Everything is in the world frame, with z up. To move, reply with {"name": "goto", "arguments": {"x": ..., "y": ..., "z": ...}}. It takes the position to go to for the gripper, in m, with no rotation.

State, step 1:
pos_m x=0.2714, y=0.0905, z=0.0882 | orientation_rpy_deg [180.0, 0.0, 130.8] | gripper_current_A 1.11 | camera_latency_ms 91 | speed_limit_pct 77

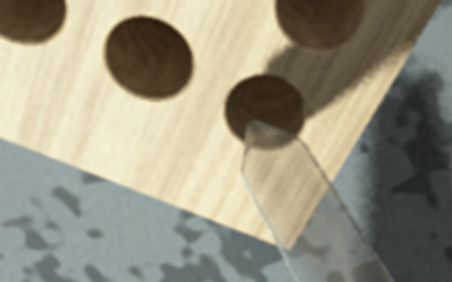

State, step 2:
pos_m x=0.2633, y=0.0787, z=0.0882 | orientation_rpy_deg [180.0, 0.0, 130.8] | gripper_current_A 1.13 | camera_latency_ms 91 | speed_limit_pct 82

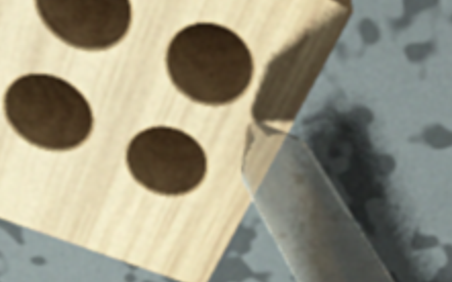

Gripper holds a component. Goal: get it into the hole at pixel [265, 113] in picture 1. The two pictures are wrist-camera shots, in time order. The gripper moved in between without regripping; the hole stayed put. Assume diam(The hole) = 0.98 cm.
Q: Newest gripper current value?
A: 1.13 A
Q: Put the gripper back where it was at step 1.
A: {"name": "goto", "arguments": {"x": 0.2714, "y": 0.0905, "z": 0.0882}}
